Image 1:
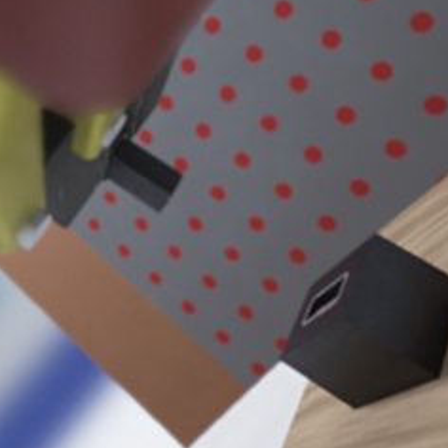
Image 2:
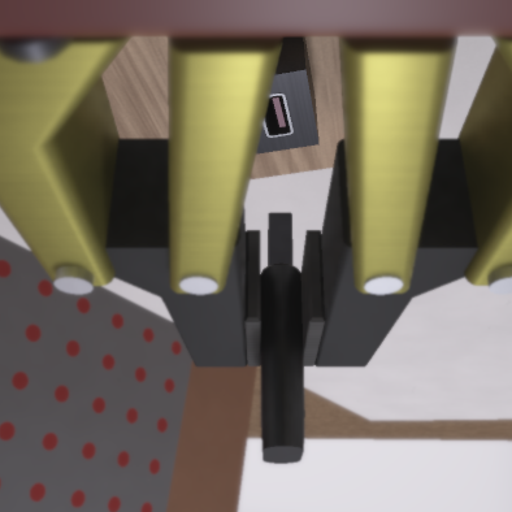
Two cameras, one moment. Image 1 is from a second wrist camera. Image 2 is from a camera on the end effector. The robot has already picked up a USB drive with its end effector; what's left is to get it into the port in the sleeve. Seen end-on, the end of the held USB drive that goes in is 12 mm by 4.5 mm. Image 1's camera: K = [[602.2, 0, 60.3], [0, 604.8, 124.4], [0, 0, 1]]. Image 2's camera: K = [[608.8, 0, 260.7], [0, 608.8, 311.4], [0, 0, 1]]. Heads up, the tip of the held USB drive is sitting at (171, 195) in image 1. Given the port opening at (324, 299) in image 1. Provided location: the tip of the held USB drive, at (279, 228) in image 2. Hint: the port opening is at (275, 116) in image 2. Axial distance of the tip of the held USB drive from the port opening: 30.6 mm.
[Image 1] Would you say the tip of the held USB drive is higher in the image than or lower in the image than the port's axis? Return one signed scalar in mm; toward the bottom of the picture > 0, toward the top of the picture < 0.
-2
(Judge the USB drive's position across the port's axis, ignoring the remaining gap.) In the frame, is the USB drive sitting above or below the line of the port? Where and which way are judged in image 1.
Above
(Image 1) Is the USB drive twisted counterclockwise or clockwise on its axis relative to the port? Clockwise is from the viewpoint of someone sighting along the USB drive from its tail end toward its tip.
Clockwise
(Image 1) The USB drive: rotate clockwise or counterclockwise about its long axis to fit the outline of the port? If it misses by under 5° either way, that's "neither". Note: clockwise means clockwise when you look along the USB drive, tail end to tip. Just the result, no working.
Counterclockwise
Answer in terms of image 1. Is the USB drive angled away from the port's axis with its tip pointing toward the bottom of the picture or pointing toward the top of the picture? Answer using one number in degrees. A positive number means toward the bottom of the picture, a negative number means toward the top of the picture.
+2
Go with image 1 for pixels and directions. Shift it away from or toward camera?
Away
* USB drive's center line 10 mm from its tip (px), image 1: (124, 164)
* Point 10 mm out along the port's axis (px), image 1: (270, 266)
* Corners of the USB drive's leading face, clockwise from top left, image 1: (184, 174), (172, 195), (160, 214), (170, 195)
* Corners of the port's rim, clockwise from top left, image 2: (258, 98), (282, 94), (291, 132), (269, 136)
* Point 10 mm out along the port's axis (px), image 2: (277, 153)
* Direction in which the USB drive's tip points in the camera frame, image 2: [0.00, -0.91, 0.41]
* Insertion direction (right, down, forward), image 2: [-0.03, -0.92, 0.38]
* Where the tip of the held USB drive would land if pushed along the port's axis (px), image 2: (273, 106)
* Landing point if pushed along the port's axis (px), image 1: (333, 293)
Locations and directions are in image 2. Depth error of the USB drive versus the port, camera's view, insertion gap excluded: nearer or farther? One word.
nearer
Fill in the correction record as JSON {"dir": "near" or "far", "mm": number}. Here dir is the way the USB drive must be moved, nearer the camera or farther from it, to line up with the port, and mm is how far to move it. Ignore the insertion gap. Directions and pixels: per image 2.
{"dir": "far", "mm": 3}
